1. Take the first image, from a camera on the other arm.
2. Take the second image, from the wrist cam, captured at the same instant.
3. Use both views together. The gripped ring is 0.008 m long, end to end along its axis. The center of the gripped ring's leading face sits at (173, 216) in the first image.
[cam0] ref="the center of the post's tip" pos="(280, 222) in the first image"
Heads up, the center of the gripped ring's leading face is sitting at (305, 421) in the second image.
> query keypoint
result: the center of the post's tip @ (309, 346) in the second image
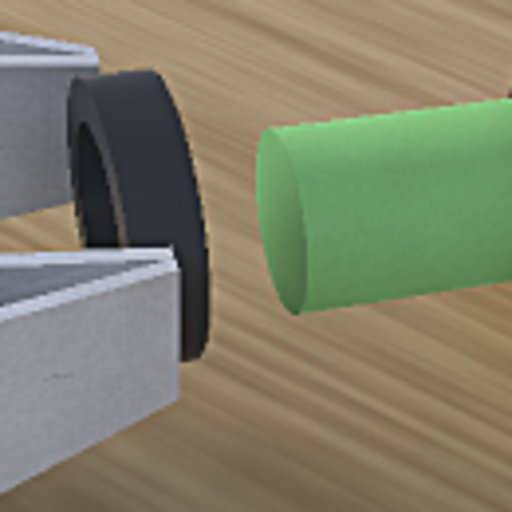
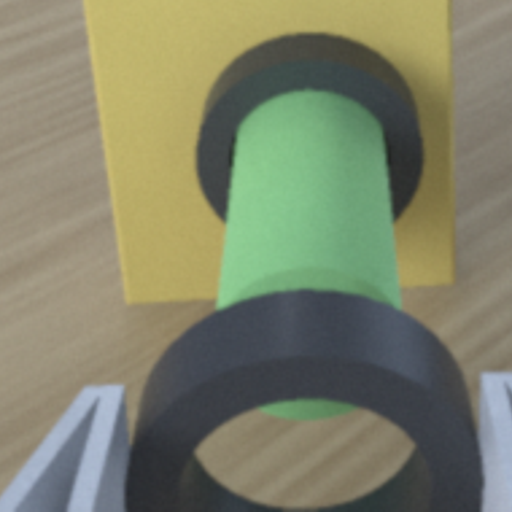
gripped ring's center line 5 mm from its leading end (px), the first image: (126, 223)
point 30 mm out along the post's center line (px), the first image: (1, 262)
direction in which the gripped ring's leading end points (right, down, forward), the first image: [0.94, -0.19, 0.28]
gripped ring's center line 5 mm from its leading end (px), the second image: (305, 469)
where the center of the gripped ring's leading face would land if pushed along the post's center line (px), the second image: (306, 325)
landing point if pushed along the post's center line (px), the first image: (281, 201)

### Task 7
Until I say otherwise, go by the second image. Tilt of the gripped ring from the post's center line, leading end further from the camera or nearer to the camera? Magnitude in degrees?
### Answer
0 deg

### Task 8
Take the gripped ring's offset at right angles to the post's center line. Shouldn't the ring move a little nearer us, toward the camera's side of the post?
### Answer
No

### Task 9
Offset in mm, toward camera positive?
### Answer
3 mm

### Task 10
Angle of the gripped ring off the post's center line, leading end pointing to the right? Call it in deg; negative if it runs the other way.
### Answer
-1

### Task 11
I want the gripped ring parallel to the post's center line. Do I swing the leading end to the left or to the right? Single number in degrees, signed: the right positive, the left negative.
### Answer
1
